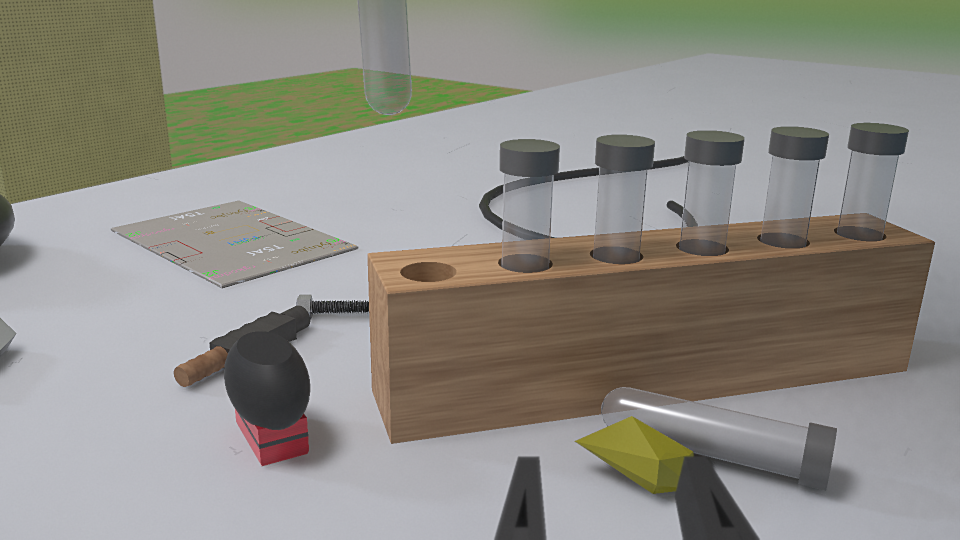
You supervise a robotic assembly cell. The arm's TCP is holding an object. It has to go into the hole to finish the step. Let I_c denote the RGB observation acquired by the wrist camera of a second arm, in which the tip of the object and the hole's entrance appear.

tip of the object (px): (389, 114)
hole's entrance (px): (428, 271)
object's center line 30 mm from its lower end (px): (383, 21)
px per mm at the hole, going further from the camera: 1.1
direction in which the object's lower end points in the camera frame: [0.03, 0.94, 0.35]
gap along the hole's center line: 44.2 mm
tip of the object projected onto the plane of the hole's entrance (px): (392, 238)
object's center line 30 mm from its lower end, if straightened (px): (387, 21)
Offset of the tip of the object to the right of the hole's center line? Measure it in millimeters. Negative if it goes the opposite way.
-11.9
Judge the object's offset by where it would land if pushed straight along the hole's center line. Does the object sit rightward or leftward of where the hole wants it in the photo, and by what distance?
Leftward, 11.9 mm
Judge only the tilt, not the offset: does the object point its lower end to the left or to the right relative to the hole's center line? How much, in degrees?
right, 2.7°
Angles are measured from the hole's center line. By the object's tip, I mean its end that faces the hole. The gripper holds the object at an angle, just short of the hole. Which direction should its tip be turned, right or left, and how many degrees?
Left, 2.7 degrees
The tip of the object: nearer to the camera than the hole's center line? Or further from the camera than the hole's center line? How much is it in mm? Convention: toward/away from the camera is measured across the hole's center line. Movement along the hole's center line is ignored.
further, 32.9 mm
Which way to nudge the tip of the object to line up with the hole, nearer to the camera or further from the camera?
nearer
